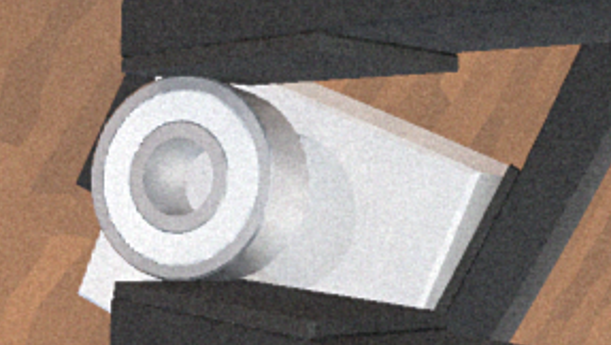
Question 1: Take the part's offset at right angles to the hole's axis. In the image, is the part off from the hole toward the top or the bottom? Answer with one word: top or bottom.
top

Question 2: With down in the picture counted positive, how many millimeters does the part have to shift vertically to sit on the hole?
3.1 mm

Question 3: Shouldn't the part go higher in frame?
No

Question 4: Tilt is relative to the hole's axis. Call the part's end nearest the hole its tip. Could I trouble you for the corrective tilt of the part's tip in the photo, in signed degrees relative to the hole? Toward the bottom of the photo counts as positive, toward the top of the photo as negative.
-3°

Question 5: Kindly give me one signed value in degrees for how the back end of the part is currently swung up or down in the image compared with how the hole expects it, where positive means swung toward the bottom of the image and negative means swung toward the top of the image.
-3°

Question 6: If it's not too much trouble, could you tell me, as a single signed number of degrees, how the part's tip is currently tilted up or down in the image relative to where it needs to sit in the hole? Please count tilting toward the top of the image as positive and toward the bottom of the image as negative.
-3°

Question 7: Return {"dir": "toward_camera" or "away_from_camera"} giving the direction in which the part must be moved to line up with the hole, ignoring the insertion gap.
{"dir": "away_from_camera"}

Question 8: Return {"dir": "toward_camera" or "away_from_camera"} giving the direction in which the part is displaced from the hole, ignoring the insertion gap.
{"dir": "toward_camera"}
